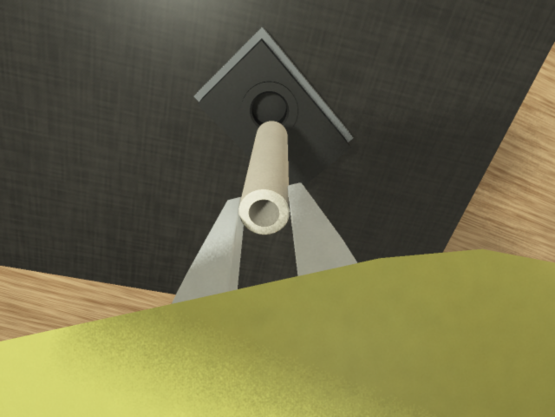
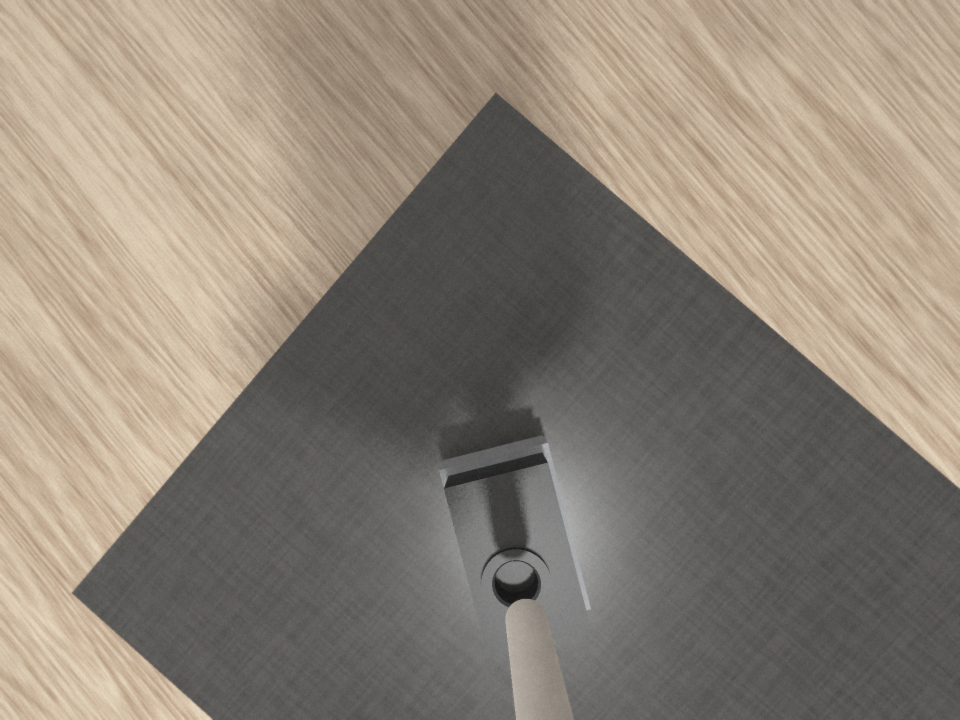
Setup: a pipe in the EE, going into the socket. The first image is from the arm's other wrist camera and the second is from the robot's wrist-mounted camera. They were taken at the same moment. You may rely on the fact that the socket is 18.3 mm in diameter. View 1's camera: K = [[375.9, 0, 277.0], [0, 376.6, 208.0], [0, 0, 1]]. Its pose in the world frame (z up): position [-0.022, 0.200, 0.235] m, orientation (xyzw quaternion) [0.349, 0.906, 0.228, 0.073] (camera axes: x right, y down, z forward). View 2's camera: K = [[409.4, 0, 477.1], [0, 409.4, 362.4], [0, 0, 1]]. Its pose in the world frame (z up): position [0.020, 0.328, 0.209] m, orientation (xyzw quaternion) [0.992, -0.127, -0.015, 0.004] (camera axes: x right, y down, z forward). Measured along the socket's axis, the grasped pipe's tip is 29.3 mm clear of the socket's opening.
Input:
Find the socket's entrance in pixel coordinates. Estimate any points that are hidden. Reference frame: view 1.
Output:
(269, 111)

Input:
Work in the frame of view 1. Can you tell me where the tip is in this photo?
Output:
(271, 136)

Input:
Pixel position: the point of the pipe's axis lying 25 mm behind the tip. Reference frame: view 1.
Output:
(270, 154)

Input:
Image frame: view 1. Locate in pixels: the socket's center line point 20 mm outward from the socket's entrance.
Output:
(269, 121)

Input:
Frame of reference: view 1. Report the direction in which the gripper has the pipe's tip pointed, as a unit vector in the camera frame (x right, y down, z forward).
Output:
[0.02, -0.46, 0.89]

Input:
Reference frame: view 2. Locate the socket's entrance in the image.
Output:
(516, 584)

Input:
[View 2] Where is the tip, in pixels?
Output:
(526, 618)

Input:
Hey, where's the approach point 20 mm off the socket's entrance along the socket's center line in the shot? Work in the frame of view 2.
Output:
(520, 614)

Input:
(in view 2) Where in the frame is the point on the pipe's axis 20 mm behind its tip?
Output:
(534, 664)

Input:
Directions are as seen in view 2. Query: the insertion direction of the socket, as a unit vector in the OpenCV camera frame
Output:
[0.03, -0.01, 1.00]

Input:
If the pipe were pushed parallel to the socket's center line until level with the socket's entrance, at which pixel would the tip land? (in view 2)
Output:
(519, 573)

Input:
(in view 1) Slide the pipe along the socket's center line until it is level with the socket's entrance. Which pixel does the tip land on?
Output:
(271, 120)

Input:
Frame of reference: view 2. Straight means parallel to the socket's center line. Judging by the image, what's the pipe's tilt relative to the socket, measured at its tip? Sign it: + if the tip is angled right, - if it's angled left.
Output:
-2°

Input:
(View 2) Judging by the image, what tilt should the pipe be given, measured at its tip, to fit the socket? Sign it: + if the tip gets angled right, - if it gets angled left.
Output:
2°

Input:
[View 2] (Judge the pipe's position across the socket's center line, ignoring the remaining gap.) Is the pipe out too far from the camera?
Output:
No

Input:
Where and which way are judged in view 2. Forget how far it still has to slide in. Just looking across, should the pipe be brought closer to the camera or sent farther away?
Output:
farther away
